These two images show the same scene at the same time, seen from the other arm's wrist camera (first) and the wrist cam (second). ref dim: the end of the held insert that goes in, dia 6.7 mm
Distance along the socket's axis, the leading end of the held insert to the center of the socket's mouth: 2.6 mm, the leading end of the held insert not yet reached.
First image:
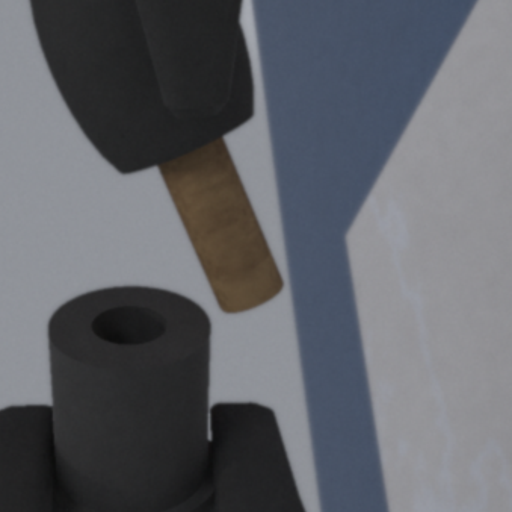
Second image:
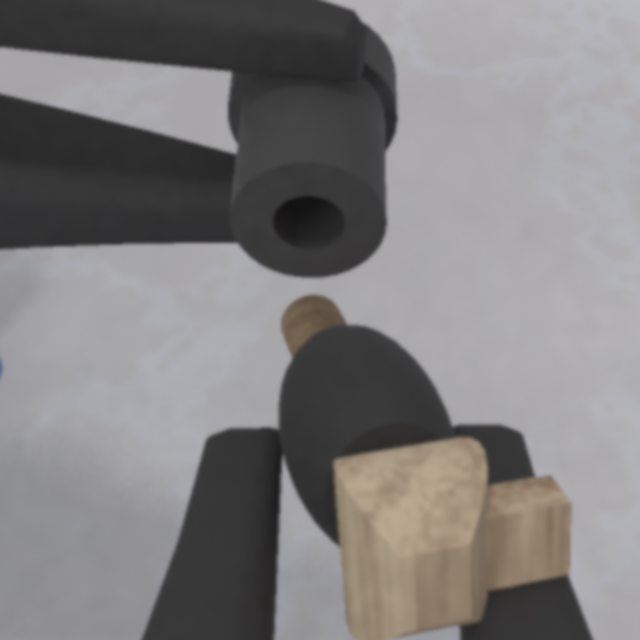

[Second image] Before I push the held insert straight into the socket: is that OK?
Not yet. Swing the held insert's tail end 11° left and 24° to the far side, pivoting on its tip. Move the held insert 0.6 mm left and 11.9 mm to the near side. Then slide it straight in.
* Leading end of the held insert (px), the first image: (252, 297)
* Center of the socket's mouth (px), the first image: (129, 324)
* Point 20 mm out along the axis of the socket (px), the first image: (126, 127)
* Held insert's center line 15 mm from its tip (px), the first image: (191, 155)
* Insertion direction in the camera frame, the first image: [-0.01, 0.87, 0.50]
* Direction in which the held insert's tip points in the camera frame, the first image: [0.40, 0.87, 0.28]
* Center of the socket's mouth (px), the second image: (309, 223)
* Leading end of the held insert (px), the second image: (310, 322)
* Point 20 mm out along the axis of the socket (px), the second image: (303, 373)
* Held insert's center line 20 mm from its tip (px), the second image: (350, 406)
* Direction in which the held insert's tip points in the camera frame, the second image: [-0.27, -0.39, 0.88]
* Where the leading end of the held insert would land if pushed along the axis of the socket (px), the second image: (311, 304)
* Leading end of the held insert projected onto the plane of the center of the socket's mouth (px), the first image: (251, 320)
